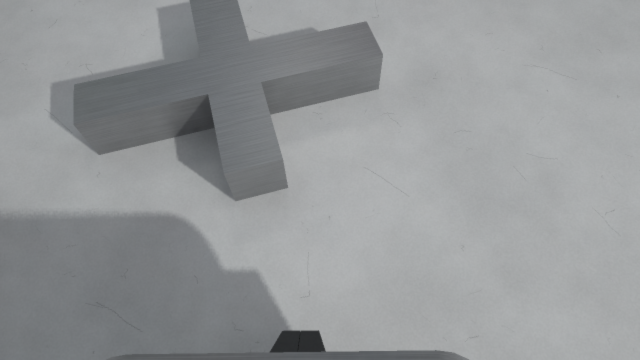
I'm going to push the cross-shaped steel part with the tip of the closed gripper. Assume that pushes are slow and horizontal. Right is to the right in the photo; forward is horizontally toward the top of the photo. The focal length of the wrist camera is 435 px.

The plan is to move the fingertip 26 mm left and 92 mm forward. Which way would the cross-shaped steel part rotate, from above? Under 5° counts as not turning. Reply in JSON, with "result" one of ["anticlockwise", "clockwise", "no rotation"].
{"result": "no rotation"}

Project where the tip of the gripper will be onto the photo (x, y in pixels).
(245, 116)

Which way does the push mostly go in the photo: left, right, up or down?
up

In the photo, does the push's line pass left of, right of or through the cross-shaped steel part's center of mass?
Through it

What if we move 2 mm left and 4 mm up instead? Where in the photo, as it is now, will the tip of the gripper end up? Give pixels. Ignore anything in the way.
(294, 334)
